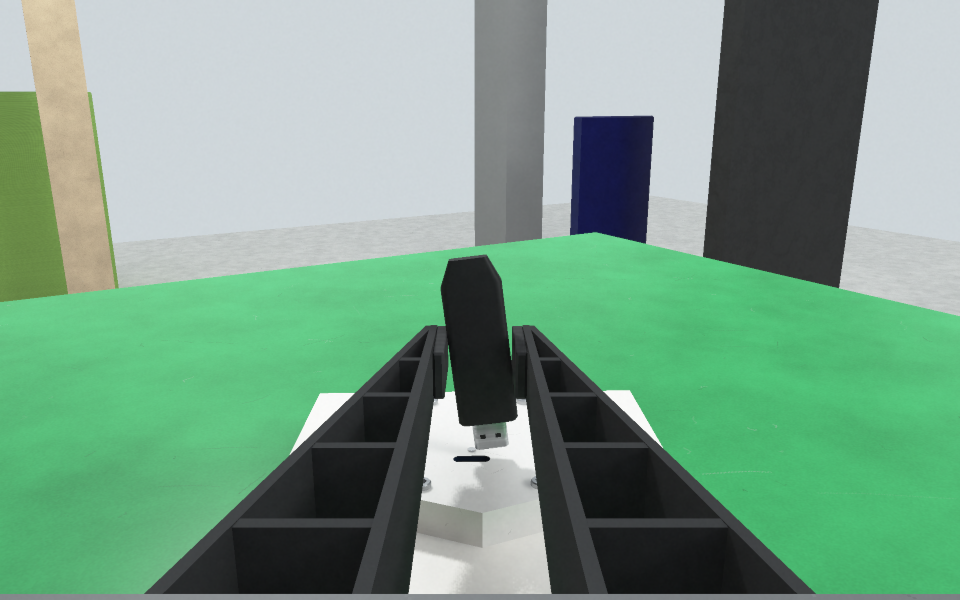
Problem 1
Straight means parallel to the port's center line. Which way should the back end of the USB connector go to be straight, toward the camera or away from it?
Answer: Toward the camera, by 3°.
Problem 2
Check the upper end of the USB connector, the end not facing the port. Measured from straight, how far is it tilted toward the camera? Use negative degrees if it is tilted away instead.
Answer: -3°
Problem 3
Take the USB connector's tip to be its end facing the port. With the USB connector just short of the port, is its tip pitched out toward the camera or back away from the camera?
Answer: Out toward the camera
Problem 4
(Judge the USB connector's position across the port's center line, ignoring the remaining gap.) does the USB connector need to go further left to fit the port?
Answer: yes
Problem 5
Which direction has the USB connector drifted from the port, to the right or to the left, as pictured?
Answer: It has drifted to the right.
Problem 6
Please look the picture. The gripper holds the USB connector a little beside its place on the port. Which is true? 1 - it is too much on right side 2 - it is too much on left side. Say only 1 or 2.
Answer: 1
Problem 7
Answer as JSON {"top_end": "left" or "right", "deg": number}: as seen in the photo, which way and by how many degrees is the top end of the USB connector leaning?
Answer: {"top_end": "left", "deg": 7}
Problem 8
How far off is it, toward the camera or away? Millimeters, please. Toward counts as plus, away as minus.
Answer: -1.4 mm
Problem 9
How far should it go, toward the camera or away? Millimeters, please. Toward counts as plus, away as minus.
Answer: +1.4 mm
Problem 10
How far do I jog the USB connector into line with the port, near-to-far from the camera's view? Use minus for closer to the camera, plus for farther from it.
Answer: -1.4 mm
